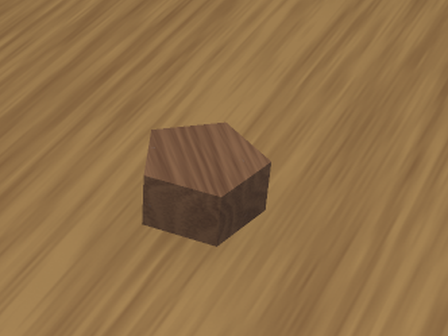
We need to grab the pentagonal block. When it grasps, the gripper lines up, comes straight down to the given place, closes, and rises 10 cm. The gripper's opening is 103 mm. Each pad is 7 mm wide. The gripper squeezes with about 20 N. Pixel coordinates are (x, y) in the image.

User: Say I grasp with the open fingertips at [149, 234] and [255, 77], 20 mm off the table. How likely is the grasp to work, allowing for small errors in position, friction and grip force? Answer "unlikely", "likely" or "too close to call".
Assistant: too close to call
